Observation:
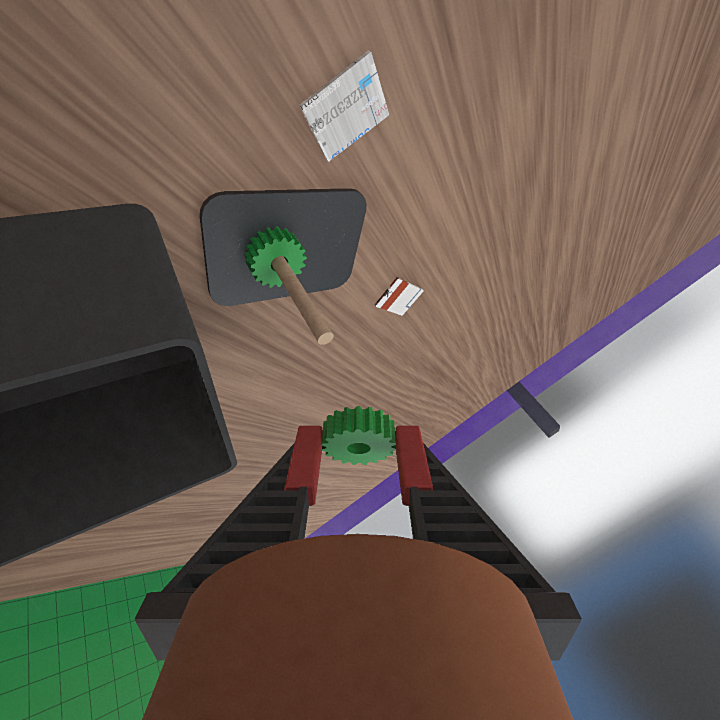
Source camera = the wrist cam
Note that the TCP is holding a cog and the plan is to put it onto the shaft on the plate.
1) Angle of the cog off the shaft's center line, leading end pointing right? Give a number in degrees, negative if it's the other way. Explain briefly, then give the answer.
Leading end at (358, 426)
10 mm back along its center line: (358, 450)
If it were straight, that would be at (372, 448)
The difference has a component of 12.2 px left
At about 2.8 px/mm, that's 12.2 / 2.8 = 4.4 mm
Its tail end leans asin(4.4 / 10) = 26° that way, so its leading end points right
Answer: +26
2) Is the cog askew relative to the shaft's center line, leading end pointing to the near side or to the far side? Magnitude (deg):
14° to the far side
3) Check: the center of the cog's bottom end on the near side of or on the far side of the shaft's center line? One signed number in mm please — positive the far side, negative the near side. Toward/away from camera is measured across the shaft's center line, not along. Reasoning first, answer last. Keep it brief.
Leading end at (358, 426), shaft at (325, 338)
Gap along the axis ≈ 33.5 mm
Pushed straight on, it lands at (321, 361)
Its miss has a component of 17.4 px to the far side
Scale that way ≈ 1.4 px/mm
Offset = 17.4 / 1.4 = 12.4 mm
Answer: +12.4
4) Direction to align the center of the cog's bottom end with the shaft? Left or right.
right
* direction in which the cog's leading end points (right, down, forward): [0.00, -0.75, 0.66]
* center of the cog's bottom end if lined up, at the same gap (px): (367, 405)
